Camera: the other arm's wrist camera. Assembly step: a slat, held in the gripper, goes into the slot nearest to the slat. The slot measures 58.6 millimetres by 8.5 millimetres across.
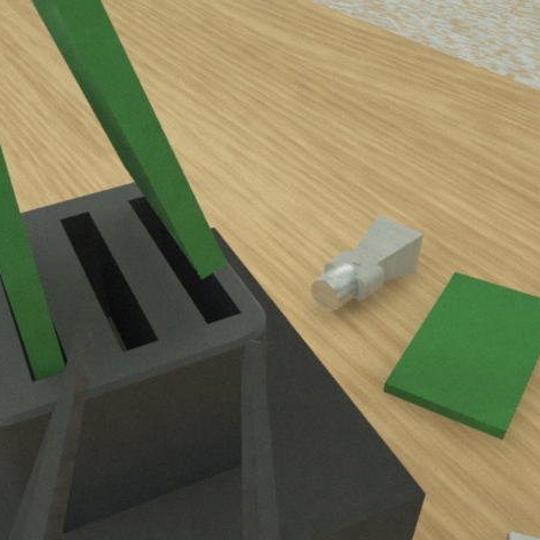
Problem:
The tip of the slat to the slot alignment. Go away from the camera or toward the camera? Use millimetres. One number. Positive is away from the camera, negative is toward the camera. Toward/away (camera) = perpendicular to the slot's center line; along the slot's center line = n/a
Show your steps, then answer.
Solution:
Lower end at [170, 210], slot at [178, 250]
Gap along the axis ≈ 10.1 mm
Pushed straight in, it lands at [173, 243]
Its miss has a component of 7.9 px away from the camera
Scale that way ≈ 2.26 px/mm
Offset = 7.9 / 2.26 = 3.5 mm
So: -3.5
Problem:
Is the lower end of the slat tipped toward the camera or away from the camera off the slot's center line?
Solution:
Away
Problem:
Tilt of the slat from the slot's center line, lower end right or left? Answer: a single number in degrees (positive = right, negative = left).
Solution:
17
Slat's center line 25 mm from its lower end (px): [127, 129]
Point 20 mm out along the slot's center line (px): [170, 182]
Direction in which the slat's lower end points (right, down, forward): [0.37, 0.60, 0.71]
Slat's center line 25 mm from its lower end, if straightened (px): [159, 115]
